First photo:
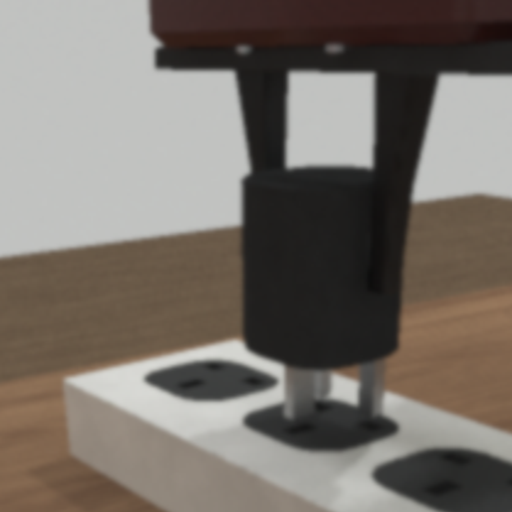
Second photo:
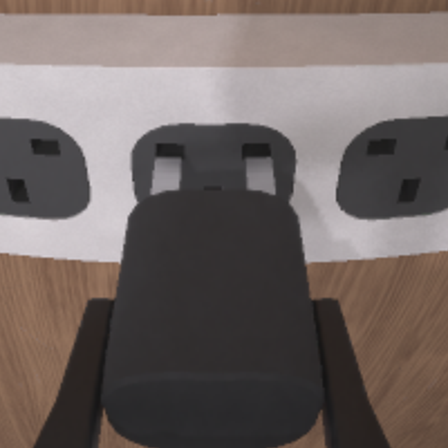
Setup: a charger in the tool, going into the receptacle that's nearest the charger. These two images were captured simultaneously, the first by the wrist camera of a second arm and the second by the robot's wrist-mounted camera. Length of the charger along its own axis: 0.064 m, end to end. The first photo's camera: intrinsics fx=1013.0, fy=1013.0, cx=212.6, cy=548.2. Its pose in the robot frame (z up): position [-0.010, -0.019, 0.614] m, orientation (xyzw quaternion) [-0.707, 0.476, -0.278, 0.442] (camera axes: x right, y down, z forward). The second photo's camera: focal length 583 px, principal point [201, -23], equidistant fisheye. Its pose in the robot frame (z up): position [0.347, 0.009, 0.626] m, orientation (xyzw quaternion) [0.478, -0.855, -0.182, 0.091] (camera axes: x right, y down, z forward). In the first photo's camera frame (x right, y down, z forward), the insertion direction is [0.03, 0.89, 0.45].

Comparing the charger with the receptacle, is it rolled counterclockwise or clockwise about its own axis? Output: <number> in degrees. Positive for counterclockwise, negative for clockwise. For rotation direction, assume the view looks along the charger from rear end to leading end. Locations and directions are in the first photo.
0
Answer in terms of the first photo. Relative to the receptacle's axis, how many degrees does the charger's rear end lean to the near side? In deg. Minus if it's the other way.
0
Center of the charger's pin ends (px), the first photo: [319, 410]
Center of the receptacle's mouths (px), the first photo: [319, 423]
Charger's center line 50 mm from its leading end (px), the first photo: [322, 231]
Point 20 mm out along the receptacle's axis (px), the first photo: [321, 355]
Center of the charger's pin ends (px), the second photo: [213, 189]
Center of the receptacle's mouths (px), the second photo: [213, 179]
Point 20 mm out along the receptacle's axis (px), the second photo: [213, 235]
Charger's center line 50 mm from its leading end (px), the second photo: [212, 359]
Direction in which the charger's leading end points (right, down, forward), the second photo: [0.02, -0.40, 0.92]
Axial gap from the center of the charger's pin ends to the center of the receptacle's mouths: 4 mm
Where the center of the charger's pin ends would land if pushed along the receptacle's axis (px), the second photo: [213, 179]
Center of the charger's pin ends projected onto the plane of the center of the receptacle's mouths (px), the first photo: [319, 423]
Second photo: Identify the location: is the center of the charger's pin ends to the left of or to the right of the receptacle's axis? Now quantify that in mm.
0 mm
